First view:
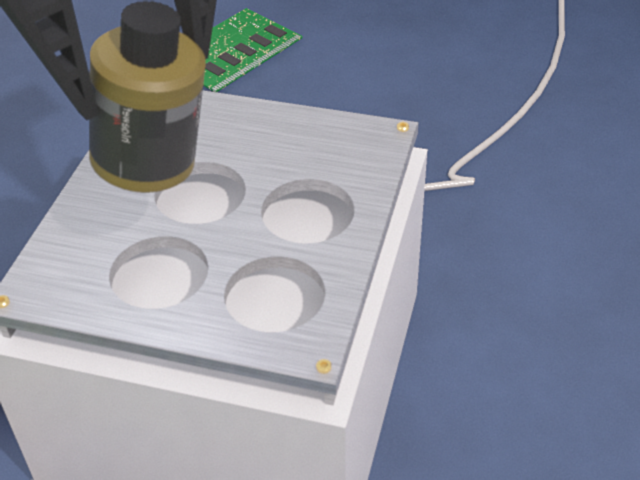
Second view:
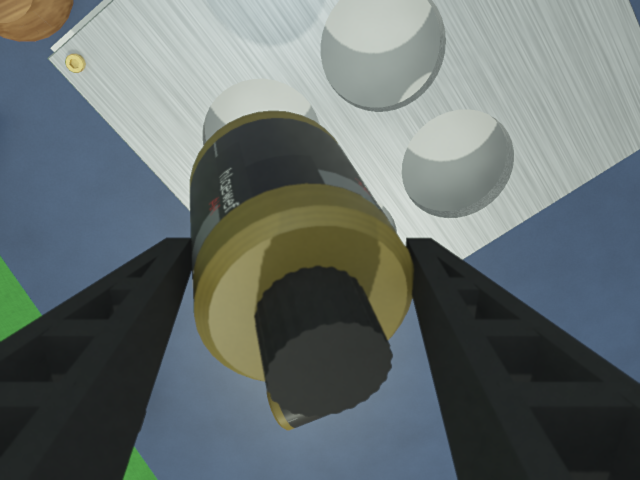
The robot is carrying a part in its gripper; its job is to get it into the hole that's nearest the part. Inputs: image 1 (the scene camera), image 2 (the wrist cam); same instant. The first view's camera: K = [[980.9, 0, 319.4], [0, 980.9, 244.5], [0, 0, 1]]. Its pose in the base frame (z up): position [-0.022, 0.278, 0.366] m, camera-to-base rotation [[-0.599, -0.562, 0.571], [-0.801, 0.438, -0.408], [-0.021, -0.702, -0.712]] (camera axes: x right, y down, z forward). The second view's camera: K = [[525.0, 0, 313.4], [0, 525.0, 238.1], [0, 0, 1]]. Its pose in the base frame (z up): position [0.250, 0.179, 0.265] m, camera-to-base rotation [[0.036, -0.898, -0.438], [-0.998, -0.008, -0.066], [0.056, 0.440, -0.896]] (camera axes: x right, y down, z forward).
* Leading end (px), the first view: [142, 161]
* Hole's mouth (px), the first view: [158, 271]
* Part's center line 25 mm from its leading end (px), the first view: [145, 100]
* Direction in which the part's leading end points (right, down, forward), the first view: [-0.17, 0.70, 0.69]
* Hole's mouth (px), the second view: [262, 139]
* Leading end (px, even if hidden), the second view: [270, 184]
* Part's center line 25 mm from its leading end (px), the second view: [290, 247]
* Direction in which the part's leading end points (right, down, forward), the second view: [-0.21, -0.53, 0.82]
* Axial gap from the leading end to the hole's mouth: 47.3 mm
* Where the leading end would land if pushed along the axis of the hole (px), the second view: [273, 128]
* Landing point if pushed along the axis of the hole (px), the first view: [161, 261]

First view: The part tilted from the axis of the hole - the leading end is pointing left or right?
Left

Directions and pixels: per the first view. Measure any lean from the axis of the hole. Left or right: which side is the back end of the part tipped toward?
Right

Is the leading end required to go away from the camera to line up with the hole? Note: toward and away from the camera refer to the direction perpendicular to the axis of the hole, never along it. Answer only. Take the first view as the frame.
No

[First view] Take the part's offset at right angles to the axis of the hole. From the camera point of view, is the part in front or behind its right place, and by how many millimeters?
Behind, 4.3 mm

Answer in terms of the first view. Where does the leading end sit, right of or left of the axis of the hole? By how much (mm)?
1.7 mm right

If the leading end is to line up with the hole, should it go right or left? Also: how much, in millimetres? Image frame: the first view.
1.7 mm left

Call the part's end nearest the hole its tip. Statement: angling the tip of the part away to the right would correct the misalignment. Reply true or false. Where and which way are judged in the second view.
true

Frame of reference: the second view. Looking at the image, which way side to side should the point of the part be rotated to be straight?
Right
